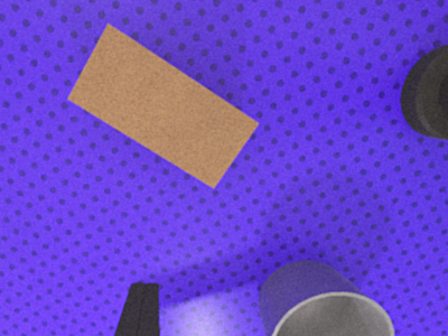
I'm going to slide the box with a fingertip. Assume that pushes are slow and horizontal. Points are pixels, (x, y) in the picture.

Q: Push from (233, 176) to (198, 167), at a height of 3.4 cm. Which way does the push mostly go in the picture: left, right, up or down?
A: left

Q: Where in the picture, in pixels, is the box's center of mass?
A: (165, 109)

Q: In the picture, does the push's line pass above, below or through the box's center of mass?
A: Below it

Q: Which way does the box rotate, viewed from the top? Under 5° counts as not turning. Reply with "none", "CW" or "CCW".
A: CW
